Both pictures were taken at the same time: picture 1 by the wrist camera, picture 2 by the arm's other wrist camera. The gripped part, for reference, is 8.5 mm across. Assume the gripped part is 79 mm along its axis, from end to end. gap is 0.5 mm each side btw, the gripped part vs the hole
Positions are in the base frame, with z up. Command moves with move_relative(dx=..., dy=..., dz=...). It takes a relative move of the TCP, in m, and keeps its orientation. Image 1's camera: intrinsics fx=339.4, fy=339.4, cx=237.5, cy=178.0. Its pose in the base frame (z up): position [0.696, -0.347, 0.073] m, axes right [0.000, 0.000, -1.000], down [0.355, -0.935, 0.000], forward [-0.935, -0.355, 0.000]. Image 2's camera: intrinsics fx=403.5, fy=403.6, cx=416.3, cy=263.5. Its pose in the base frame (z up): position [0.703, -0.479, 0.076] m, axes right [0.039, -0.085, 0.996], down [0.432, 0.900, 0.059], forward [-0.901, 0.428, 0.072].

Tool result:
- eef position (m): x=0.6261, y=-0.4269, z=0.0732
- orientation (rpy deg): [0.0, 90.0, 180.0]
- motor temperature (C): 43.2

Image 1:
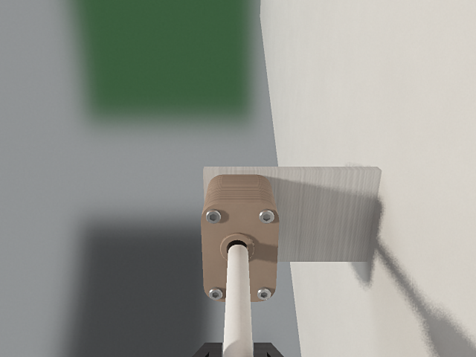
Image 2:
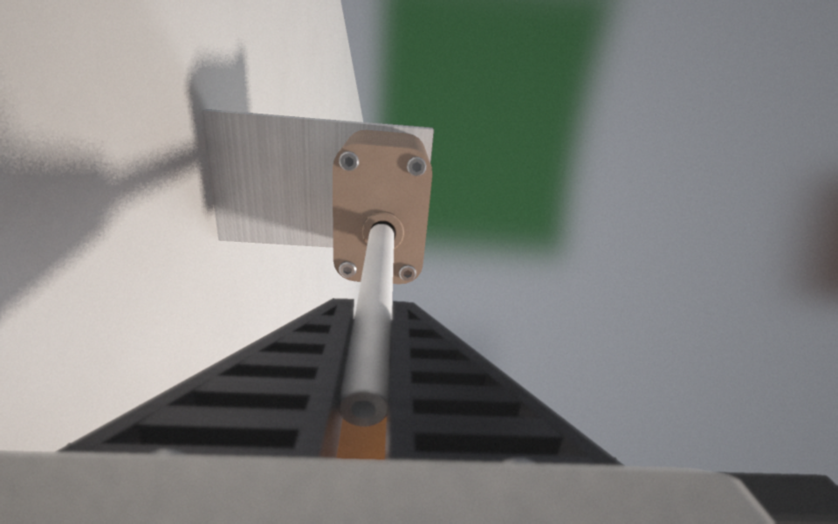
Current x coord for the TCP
0.6261
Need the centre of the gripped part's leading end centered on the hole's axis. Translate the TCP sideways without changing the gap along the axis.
move_relative(dx=0.0000, dy=0.0000, dz=0.0004)
